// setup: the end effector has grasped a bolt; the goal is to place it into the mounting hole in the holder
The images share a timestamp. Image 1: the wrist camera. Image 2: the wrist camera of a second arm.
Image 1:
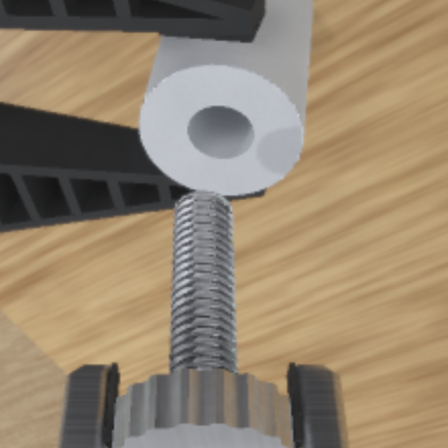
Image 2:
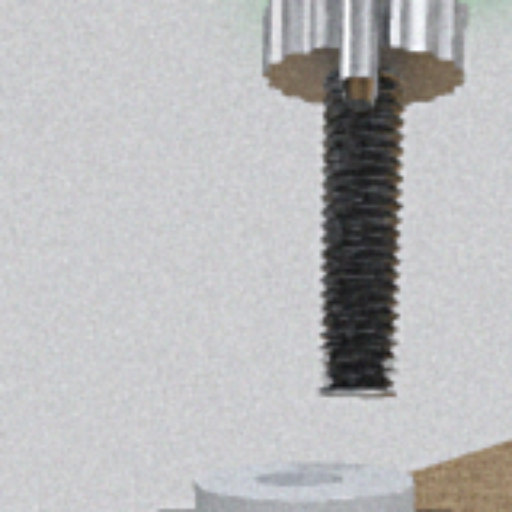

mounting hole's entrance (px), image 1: (220, 133)
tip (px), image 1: (203, 210)
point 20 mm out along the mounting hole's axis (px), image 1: (208, 206)
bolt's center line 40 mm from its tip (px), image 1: (203, 388)
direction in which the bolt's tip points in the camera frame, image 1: [0.00, -0.82, 0.57]
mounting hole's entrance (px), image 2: (298, 478)
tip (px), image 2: (357, 396)
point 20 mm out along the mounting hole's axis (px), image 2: (298, 343)
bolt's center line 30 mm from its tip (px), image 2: (362, 184)
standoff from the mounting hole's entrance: 12.6 mm
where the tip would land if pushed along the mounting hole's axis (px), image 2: (357, 481)
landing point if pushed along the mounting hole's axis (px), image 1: (211, 166)
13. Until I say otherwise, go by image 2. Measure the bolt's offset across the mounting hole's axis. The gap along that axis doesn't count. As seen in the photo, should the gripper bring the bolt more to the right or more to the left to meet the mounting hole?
It should bring it more to the left.
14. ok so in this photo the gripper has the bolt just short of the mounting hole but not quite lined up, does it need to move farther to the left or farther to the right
farther to the left
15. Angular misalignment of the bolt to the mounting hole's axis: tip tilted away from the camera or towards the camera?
towards
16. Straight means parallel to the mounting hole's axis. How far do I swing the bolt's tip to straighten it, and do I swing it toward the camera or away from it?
7°, away from the camera
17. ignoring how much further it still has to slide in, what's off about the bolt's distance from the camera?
it's too close
